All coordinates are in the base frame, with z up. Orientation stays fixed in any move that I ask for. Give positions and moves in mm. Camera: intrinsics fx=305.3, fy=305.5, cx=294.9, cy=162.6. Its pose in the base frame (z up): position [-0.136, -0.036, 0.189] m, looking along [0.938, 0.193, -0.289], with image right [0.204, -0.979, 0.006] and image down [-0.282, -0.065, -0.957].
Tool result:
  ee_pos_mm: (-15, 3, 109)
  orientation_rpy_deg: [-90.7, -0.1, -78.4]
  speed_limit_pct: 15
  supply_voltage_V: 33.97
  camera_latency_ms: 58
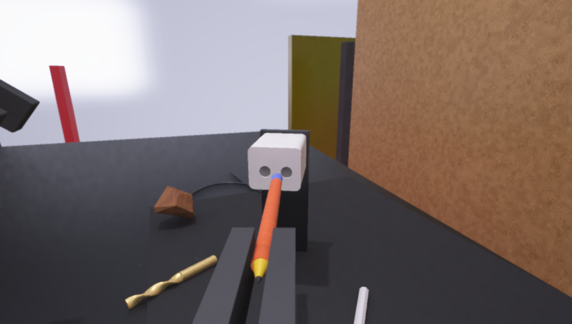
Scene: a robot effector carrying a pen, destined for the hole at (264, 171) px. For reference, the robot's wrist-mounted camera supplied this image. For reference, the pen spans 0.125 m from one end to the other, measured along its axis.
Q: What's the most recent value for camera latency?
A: 58 ms
